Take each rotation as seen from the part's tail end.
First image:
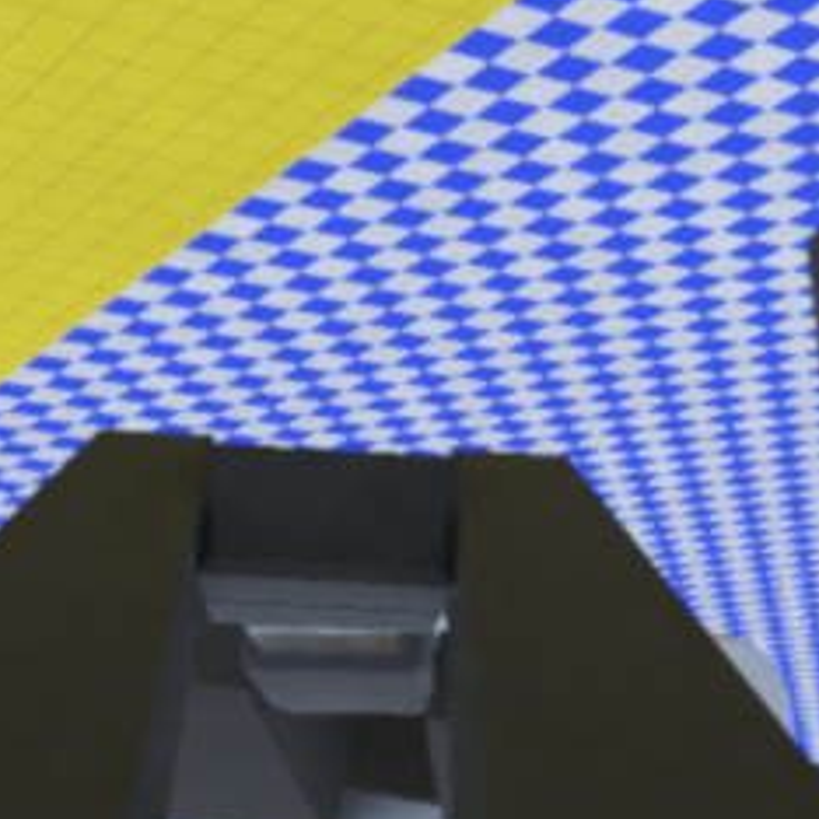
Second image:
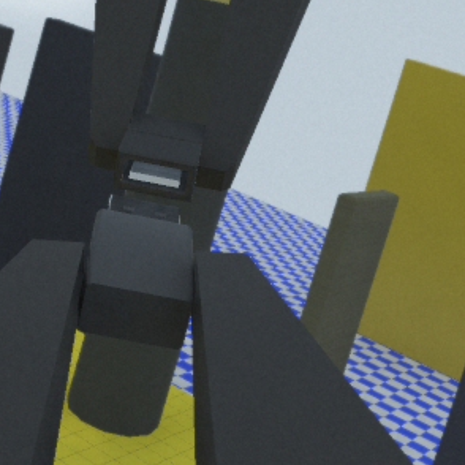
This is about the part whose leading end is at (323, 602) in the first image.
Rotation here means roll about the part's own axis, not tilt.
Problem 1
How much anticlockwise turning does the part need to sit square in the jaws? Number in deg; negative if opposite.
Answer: 7

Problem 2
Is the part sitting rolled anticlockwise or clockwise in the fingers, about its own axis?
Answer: Clockwise
